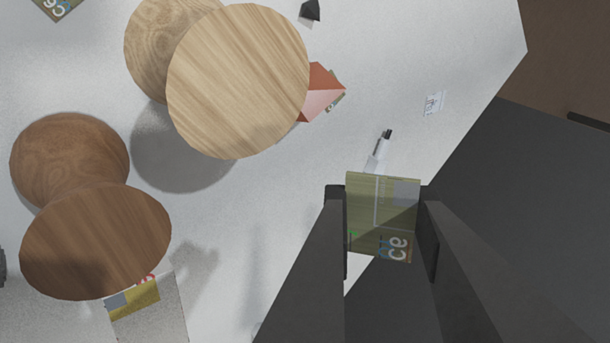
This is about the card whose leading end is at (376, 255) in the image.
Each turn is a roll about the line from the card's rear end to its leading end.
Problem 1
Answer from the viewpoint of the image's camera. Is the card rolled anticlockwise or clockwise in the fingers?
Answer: clockwise
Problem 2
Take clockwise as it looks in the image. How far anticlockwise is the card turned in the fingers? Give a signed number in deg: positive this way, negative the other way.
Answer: -13
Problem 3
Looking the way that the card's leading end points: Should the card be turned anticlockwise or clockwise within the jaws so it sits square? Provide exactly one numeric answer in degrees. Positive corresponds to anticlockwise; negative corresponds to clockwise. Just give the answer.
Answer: 13
